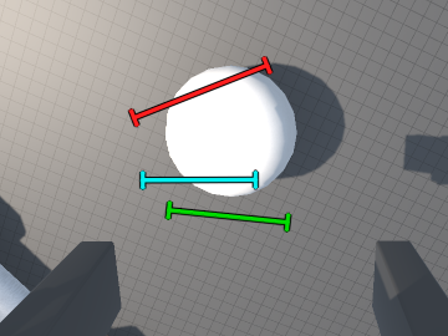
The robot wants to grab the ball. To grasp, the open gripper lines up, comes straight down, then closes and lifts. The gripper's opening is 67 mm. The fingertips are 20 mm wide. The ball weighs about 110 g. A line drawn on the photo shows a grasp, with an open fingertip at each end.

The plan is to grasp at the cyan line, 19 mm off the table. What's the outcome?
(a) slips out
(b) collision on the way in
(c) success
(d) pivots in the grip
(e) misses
b
